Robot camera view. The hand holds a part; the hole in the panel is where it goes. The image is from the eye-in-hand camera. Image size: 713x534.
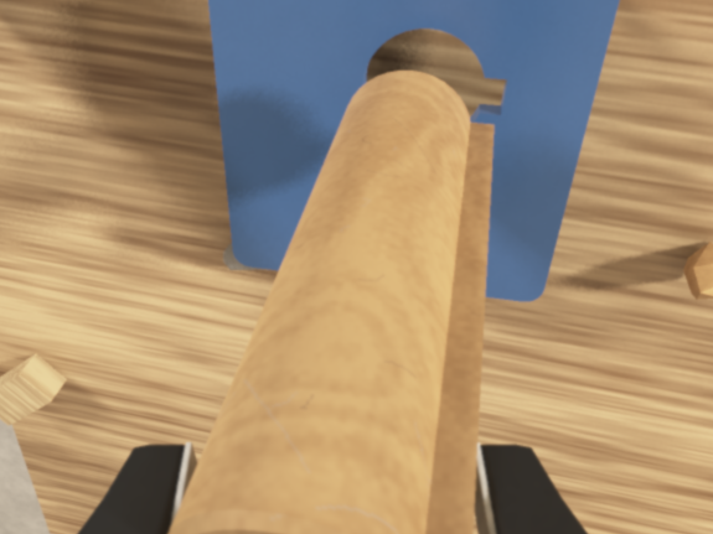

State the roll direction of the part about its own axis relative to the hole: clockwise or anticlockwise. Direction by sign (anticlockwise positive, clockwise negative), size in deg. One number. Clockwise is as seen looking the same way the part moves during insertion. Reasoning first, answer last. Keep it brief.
Across its leading end, its midline runs from (340, 122) to (475, 135)
Matched to the hole, that would run from (340, 122) to (475, 135)
So it's rolled about 0°
Answer: 0

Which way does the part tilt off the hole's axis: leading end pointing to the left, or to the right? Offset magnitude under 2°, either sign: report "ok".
ok

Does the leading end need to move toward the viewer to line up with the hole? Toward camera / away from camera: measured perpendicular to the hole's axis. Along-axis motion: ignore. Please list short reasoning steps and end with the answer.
Leading end at (407, 128), hole at (422, 91)
Gap along the axis ≈ 17.1 mm
Pushed straight in, it lands at (414, 97)
Its miss has a component of 8.1 px away from the viewer
Scale that way ≈ 4.25 px/mm
Offset = 8.1 / 4.25 = 1.9 mm
Answer: yes

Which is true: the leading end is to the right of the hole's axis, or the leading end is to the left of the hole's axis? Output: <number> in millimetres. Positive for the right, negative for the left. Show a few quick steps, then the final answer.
Leading end at (407, 128), hole at (422, 91)
Gap along the axis ≈ 17.1 mm
Pushed straight in, it lands at (414, 97)
Its miss has a component of 6.1 px to the left
Scale that way ≈ 4.41 px/mm
Offset = 6.1 / 4.41 = 1.4 mm
Answer: -1.4

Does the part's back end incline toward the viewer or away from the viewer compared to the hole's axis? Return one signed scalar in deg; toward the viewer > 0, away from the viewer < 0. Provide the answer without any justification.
-4

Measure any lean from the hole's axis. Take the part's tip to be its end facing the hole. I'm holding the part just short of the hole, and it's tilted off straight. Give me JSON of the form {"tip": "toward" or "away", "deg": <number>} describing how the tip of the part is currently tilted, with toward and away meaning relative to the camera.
{"tip": "toward", "deg": 4}
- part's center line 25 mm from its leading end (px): (390, 194)
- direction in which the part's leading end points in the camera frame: [0.21, -0.64, 0.74]
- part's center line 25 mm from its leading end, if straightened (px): (392, 186)
